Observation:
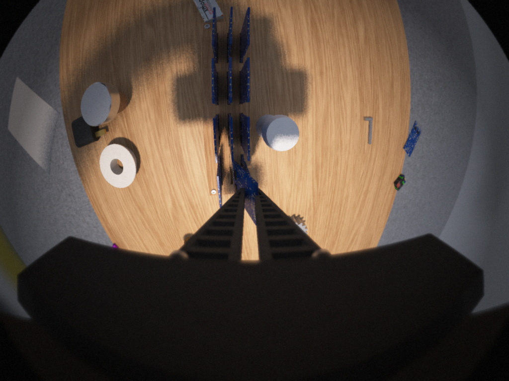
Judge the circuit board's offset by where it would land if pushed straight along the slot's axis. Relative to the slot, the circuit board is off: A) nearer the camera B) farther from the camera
A

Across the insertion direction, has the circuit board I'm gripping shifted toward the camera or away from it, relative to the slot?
It has shifted toward the camera.

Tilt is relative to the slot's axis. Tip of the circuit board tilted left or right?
Left

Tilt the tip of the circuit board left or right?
Right
